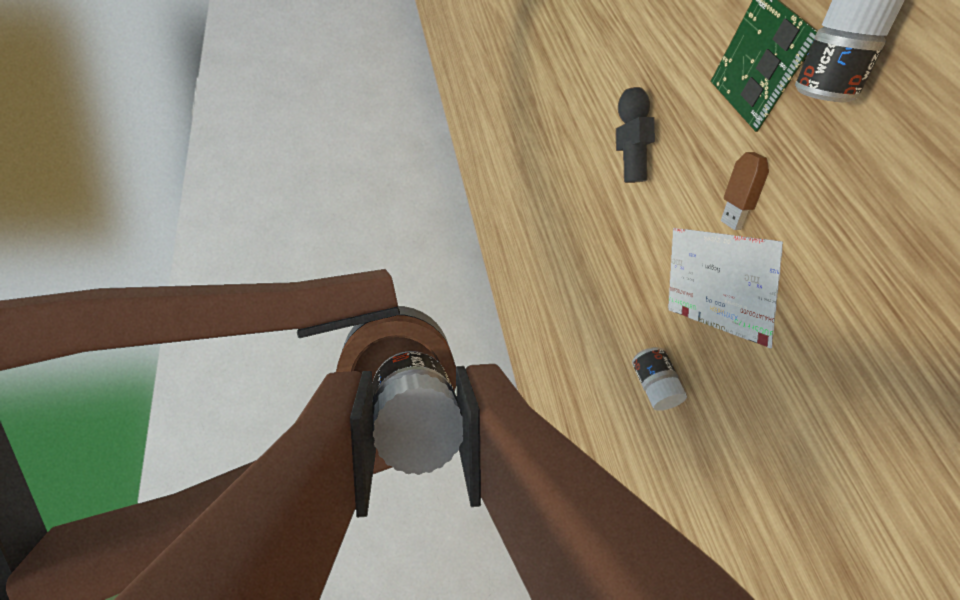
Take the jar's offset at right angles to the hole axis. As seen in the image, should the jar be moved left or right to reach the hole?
Left

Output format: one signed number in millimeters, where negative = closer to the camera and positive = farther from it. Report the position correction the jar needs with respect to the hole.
-2.1

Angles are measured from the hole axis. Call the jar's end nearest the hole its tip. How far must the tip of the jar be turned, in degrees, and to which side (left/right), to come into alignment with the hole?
2 degrees, right

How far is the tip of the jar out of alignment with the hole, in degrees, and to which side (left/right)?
2 degrees, left

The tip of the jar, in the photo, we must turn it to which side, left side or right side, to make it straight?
right

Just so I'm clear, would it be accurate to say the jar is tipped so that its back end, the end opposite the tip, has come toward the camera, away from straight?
Yes
